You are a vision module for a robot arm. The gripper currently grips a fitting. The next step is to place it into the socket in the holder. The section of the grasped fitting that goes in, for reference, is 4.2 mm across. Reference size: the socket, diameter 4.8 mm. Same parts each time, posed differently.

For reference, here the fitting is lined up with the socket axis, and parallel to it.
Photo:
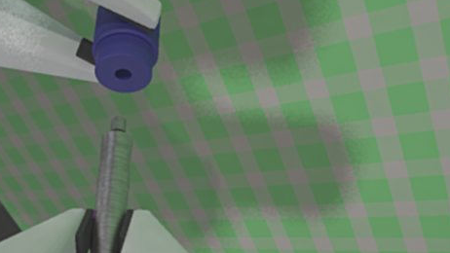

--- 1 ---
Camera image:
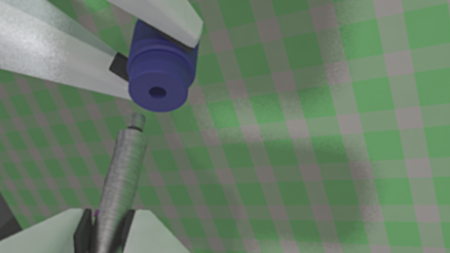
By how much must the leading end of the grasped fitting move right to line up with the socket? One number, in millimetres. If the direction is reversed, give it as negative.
4.1

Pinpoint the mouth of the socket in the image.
(157, 93)

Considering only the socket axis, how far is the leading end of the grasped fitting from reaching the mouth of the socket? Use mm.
8.7 mm

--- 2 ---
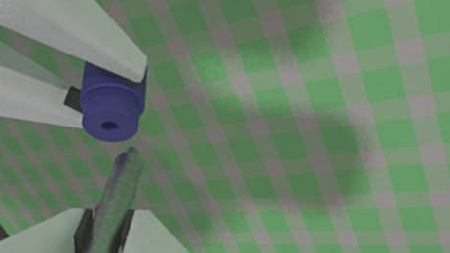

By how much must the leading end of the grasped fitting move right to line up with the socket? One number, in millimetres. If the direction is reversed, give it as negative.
-7.2

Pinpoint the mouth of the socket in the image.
(109, 126)

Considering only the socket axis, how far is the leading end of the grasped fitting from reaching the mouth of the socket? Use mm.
6.5 mm

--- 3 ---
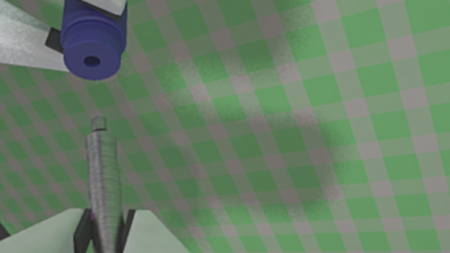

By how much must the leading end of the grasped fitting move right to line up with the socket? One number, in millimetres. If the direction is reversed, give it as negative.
-2.9

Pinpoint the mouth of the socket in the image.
(92, 62)

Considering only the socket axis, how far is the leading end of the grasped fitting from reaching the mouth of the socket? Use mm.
20.6 mm
